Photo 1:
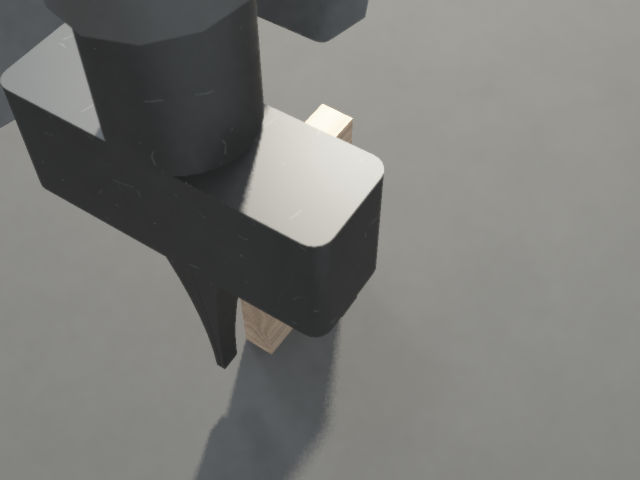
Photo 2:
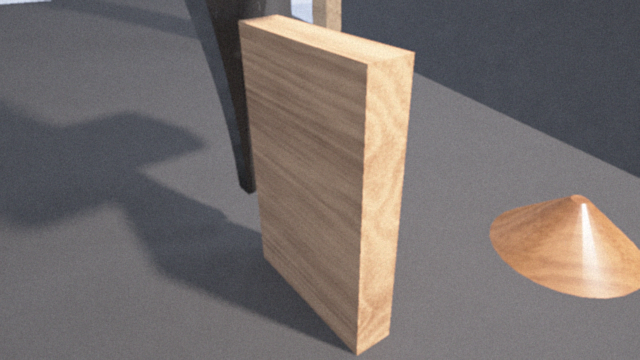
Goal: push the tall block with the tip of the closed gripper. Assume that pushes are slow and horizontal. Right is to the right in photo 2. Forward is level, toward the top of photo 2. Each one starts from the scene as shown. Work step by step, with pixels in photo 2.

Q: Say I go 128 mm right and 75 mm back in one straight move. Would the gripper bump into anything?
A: Path of the gripper's tip: (248, 190) to (586, 300)
Height above the table: 23 mm to 23 mm
After 15 mm, a finger hits the tall block at (240, 20).
Answer: Yes

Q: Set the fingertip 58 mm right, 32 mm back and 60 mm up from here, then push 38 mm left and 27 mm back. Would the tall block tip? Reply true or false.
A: Center of mass: (316, 184)
Path: (377, 95) to (266, 128)
The push is 83 mm up, and the edge of the base is 8 mm past the center of mass.
Tipping takes table friction over about 0.1, and most tables have more.
Answer: true
